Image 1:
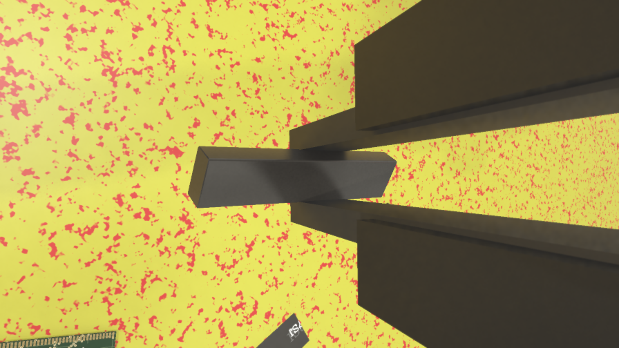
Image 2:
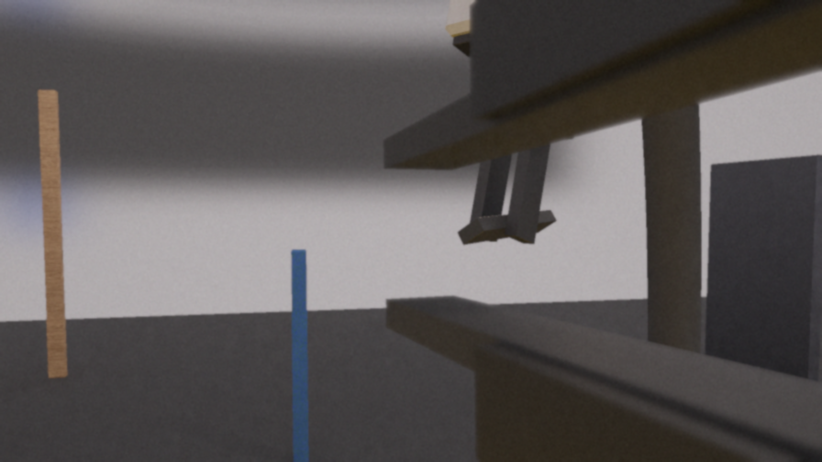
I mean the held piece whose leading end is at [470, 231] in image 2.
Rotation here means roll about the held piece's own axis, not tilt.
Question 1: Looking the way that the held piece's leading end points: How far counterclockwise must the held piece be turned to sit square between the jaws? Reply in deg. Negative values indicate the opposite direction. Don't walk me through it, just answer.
31

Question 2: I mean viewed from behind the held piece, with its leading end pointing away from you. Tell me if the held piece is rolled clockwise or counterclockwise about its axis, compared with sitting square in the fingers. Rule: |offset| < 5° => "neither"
clockwise

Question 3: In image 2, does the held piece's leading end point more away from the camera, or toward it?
toward
